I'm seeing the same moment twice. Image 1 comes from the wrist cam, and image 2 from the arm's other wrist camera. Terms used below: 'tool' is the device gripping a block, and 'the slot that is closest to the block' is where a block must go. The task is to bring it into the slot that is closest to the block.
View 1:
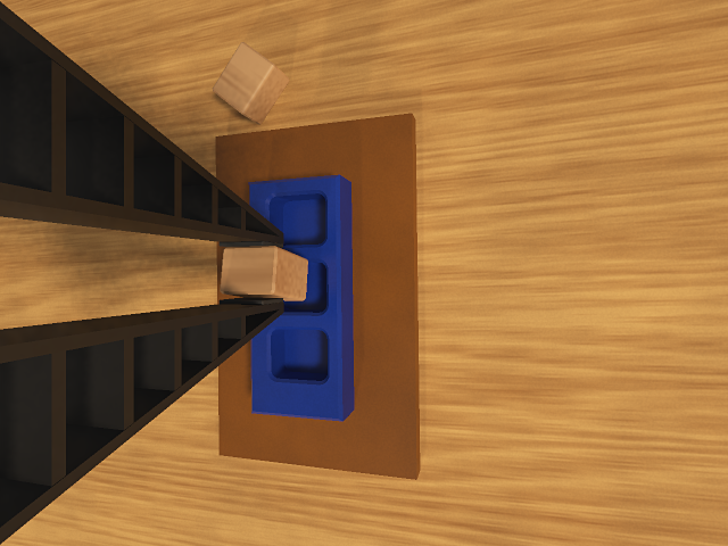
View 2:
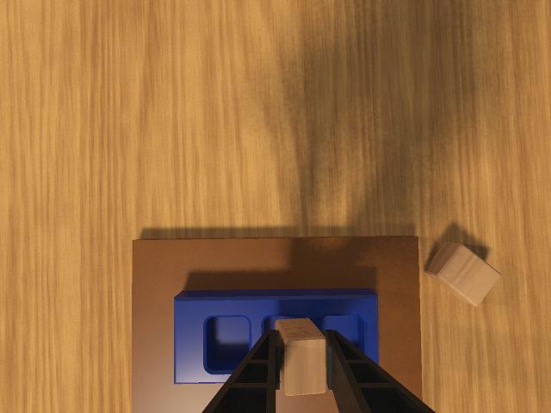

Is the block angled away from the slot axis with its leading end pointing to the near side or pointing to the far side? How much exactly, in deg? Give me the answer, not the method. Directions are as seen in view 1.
Near side, 1°

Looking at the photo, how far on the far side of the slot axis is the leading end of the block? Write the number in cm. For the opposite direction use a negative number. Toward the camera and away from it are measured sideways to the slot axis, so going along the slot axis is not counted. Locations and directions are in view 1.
0.3

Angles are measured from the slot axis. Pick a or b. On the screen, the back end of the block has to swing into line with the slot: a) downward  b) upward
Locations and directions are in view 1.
a

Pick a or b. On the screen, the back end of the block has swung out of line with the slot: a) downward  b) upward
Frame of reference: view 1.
b
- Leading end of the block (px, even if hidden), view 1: (283, 279)
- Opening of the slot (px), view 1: (296, 287)
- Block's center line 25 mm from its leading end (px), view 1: (249, 270)
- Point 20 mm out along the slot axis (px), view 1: (273, 289)
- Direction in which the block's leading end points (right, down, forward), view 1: [0.30, 0.15, 0.94]
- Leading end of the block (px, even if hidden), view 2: (292, 341)
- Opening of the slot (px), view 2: (285, 343)
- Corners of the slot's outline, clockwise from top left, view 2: (263, 317), (306, 316), (307, 370), (264, 371)
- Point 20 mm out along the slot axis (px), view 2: (286, 362)
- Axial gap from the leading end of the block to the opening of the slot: 0.6 cm
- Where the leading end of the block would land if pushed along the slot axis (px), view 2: (292, 337)
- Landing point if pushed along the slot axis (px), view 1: (289, 279)

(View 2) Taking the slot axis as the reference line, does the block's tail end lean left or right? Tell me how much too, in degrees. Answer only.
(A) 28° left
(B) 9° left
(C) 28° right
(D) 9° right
D

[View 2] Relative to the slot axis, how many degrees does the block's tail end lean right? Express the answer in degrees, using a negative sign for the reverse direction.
9
